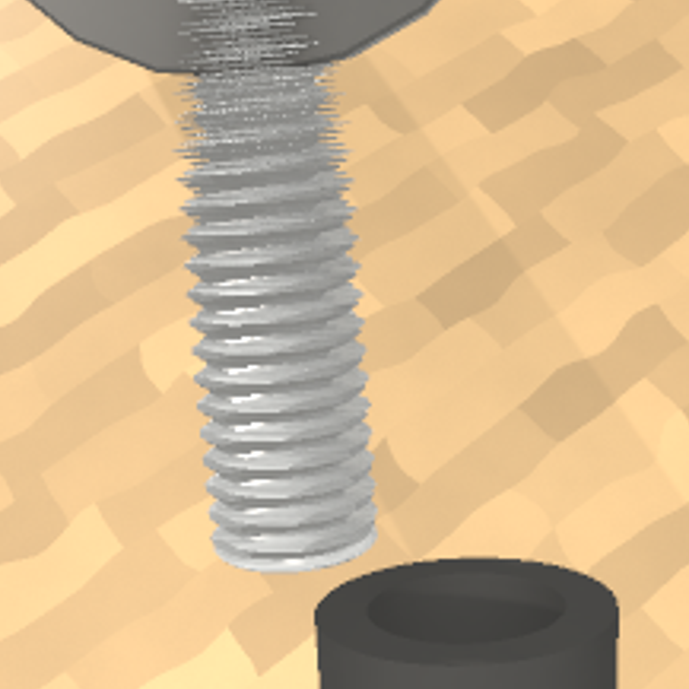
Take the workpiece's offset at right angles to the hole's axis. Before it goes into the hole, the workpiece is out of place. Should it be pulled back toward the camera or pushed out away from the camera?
Pulled back

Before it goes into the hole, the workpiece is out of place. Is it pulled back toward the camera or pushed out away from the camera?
Pushed out

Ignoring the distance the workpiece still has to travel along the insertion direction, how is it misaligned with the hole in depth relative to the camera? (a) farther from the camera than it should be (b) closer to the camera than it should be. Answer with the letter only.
a

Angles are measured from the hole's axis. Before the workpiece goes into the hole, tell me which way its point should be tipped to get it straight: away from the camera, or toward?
Toward

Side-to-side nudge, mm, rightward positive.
9.1 mm

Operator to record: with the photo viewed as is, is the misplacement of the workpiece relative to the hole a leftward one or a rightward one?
Leftward
